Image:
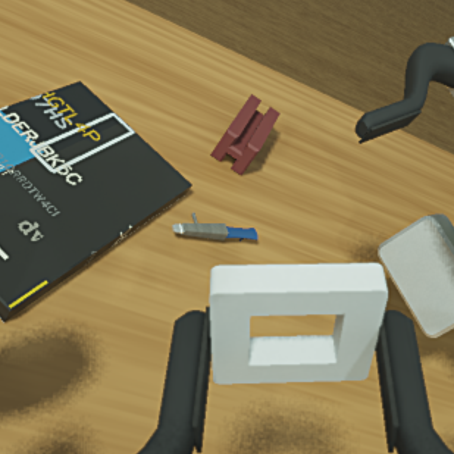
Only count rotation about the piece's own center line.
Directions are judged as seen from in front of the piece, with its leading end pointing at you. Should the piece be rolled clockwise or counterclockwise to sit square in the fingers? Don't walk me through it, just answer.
clockwise

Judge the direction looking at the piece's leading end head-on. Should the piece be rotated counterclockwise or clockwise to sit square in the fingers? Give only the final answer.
clockwise
